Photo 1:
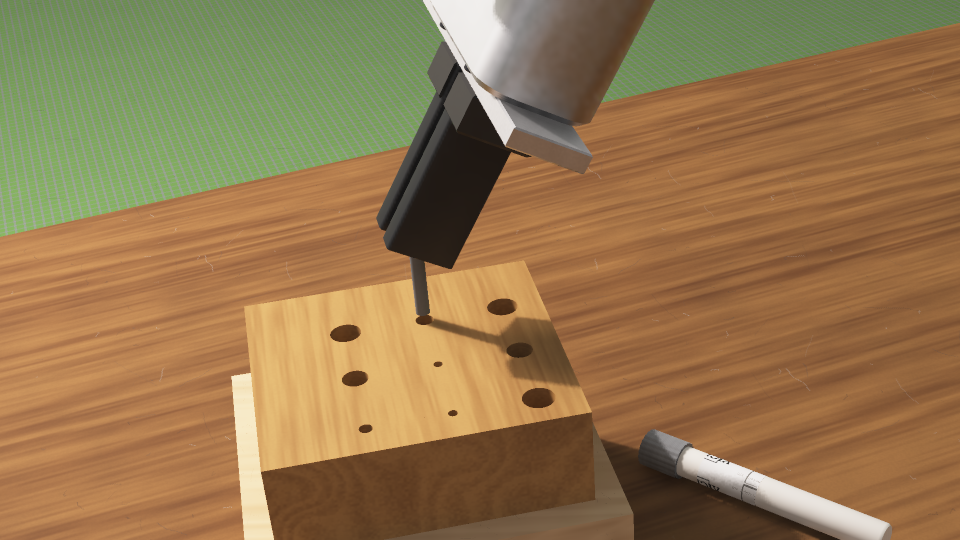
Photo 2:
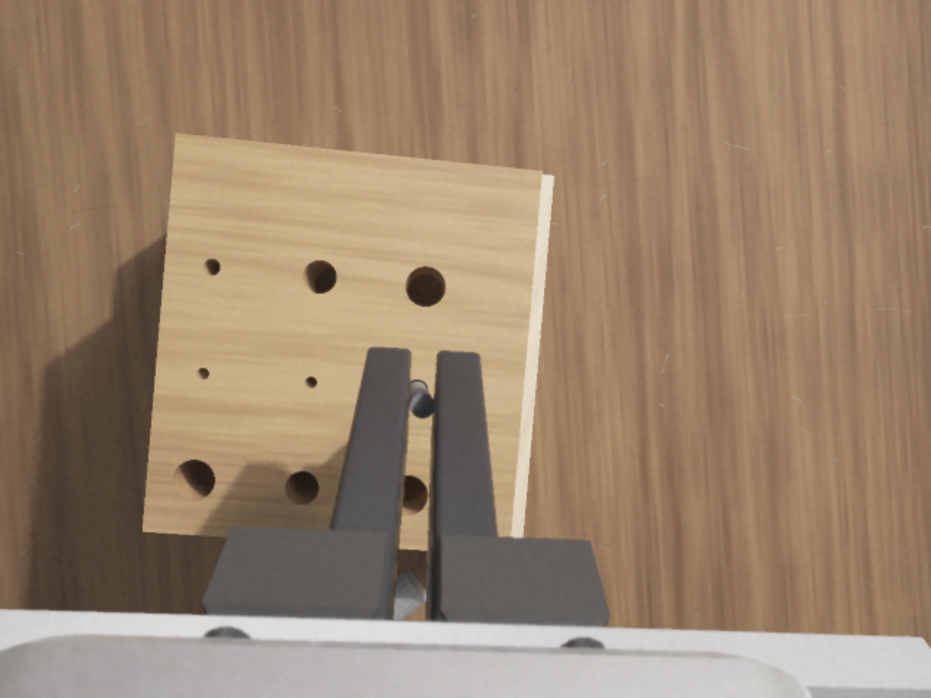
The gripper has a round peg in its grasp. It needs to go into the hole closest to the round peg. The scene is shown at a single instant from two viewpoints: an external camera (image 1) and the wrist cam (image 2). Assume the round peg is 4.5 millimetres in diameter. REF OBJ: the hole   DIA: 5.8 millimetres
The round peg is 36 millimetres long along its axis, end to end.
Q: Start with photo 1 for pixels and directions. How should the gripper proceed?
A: Tilt the round peg's back end 2.3° nearer to the camera, pivoting on its tip. Then slide it straight in.
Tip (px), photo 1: (422, 312)
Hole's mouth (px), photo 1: (424, 319)
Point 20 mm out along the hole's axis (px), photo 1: (418, 266)
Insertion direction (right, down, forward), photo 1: [0.07, 0.85, 0.52]
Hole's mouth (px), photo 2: (416, 391)
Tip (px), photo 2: (417, 391)
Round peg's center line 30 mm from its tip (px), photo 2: (421, 402)
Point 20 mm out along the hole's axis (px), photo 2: (415, 397)
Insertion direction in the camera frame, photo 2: [-0.06, -0.01, 1.00]
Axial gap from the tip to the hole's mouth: 2.9 mm
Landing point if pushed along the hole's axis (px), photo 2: (417, 390)
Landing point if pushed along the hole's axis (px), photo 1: (423, 319)

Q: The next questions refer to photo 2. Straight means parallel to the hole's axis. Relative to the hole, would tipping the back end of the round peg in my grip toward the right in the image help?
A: No
